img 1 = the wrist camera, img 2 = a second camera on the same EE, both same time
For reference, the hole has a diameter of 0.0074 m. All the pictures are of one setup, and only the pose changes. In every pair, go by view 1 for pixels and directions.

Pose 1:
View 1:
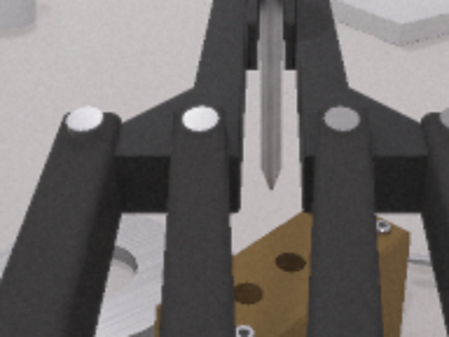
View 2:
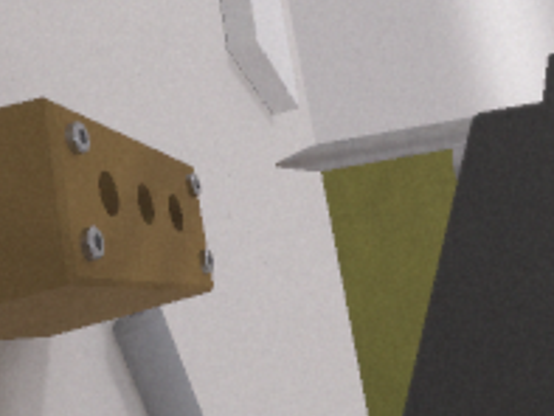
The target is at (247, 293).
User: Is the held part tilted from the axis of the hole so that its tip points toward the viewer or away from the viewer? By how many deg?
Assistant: 15.5 deg away
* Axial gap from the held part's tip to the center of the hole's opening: 24.0 mm

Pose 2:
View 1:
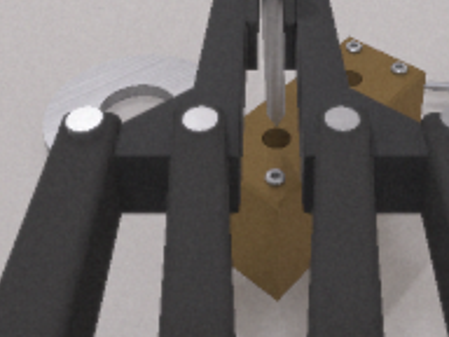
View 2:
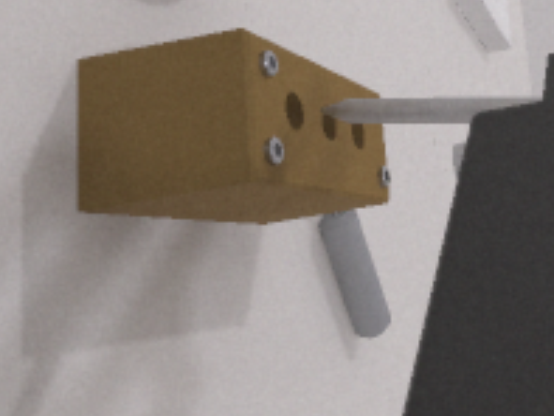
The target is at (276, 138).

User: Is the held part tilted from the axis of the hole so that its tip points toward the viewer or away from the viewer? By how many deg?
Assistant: 20.4 deg away
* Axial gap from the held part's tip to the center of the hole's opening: 5.6 mm

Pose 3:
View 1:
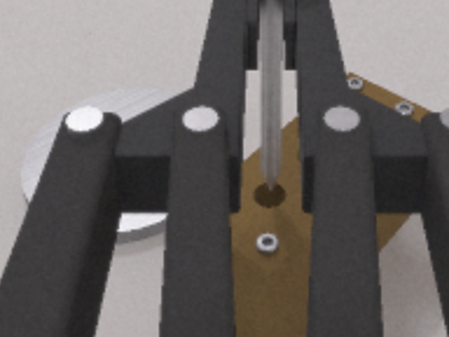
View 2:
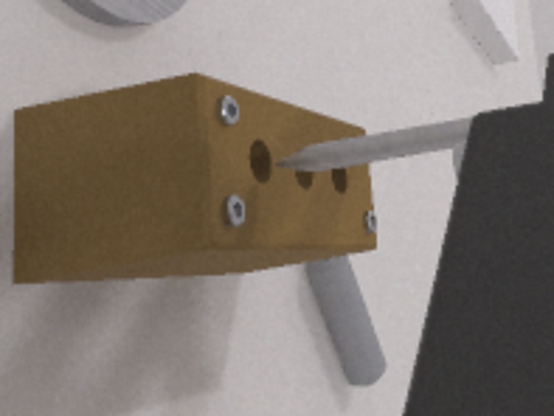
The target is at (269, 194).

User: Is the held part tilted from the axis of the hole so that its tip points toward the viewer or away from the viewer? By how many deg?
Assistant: 0.4 deg toward
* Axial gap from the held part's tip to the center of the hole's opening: 2.9 mm

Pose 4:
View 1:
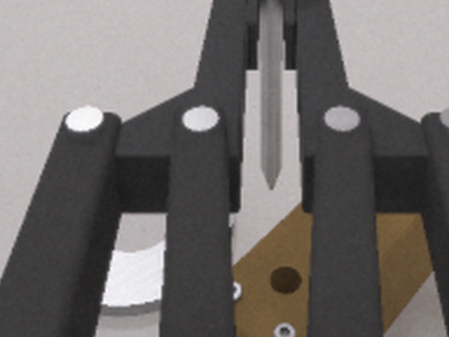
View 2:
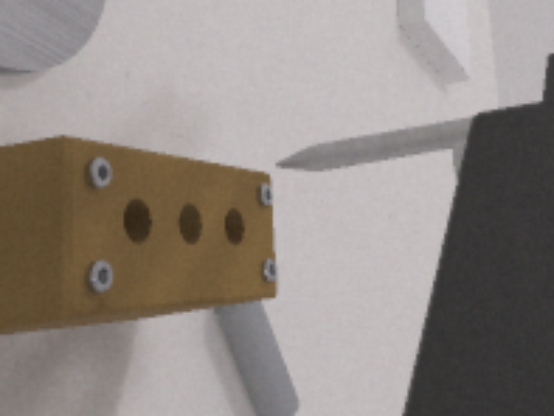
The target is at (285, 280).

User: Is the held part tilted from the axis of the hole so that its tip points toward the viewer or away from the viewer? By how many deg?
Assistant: 0.0 deg
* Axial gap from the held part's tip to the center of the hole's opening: 23.5 mm

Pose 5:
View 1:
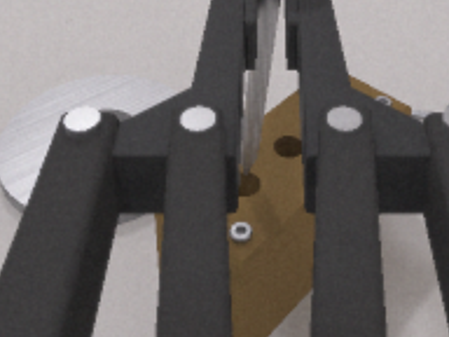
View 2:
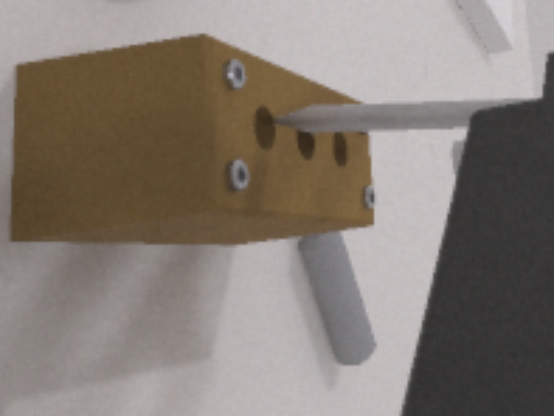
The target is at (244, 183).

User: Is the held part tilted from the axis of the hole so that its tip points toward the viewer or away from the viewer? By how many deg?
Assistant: 4.1 deg away
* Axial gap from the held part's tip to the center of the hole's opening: 0.6 mm

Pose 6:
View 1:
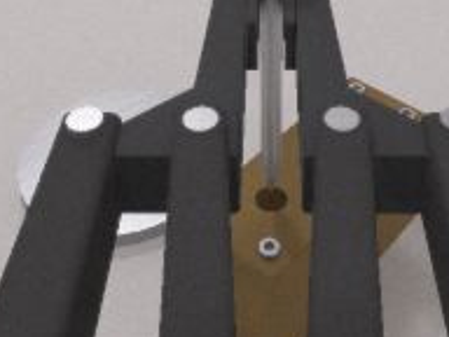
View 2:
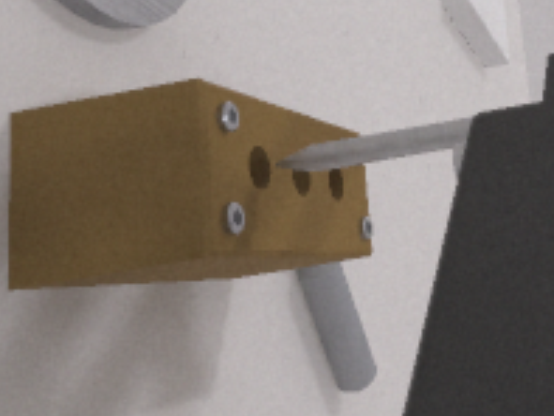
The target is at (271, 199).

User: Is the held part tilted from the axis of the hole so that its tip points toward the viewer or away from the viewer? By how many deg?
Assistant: 0.0 deg
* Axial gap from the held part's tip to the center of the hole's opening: 2.7 mm
